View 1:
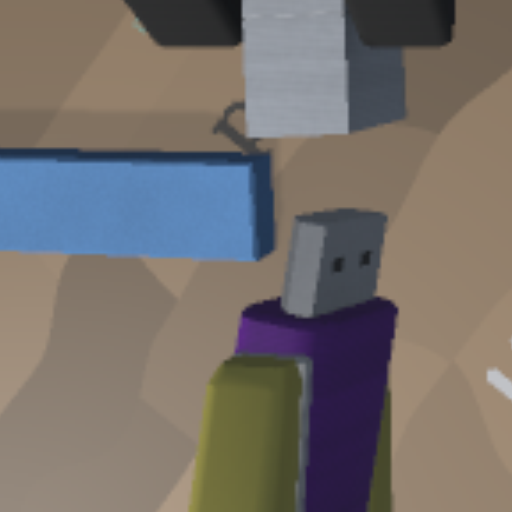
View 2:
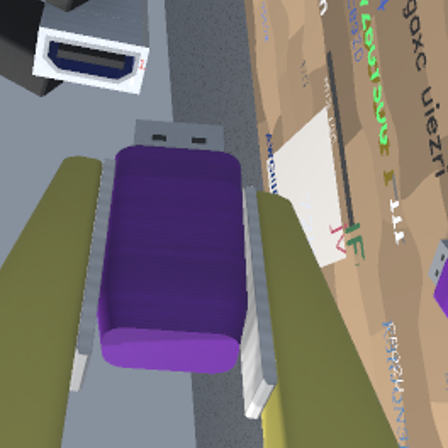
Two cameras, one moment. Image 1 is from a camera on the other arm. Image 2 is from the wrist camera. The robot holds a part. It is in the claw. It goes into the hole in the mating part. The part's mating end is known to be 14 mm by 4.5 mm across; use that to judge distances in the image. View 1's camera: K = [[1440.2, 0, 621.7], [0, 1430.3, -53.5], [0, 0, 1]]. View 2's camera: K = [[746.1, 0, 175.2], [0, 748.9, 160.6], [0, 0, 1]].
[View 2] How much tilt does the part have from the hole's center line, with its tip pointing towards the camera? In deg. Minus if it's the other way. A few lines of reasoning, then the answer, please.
If it were straight, the part would be seen about 31° from end-on
It's seen about 41° from end-on
Its rear end leans 41 - 31 = 10° away from the camera, so its tip points towards the camera
Final answer: 10
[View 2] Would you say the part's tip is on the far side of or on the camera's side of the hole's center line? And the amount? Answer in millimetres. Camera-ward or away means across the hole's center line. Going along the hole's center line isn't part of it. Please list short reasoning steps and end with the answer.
View 2: tip at [178, 132], hole at [90, 61]
View 1: tip at [338, 214], hole at [332, 127]
Let g be the gap along the axis, d the offset away from view 2's camera, and s the offset to the right in view 2
s ≈ 14.3 mm
In view 2 it looks 9.6 mm out along the axis: 0.43 g + 0.9 d - 0.12 s = 9.6
In view 1 it looks 8.7 mm out along the axis: 1.0 g - 0.03 d - 0.05 s = 8.7
Solving: g = 9.7 mm, d = 8.0 mm
Final answer: far side, 8.0 mm
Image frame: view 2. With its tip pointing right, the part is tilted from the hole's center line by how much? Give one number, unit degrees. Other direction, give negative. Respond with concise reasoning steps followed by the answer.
Tip at [178, 132]
30 mm back along its center line: [172, 280]
If it were straight, that would be at [191, 251]
The difference has a component of 17.0 px left
At about 7.63 px/mm, that's 17.0 / 7.63 = 2.2 mm
Its rear end leans asin(2.2 / 30) = 4° that way, so its tip points right
Final answer: 4
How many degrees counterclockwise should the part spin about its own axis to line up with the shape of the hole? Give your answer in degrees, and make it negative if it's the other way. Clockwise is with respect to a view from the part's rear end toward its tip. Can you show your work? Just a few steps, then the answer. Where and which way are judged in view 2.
Across its tip, its midline runs from [135, 128] to [221, 135]
Matched to the hole, that would run from [136, 123] to [220, 140]
So it's rolled about 9° counterclockwise
Final answer: -9
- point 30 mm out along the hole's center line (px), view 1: [346, 467]
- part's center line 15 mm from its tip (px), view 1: [314, 365]
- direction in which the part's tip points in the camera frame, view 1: [0.14, -0.99, 0.07]
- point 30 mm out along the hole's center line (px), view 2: [80, 159]
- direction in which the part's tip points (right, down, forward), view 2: [0.03, -0.68, 0.73]
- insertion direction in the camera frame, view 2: [-0.05, -0.54, 0.84]
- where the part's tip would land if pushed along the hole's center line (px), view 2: [175, 103]
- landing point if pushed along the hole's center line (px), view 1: [334, 117]
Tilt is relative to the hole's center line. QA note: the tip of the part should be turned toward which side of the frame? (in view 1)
Left
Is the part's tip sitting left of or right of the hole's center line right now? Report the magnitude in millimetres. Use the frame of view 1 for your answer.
right, 0.2 mm
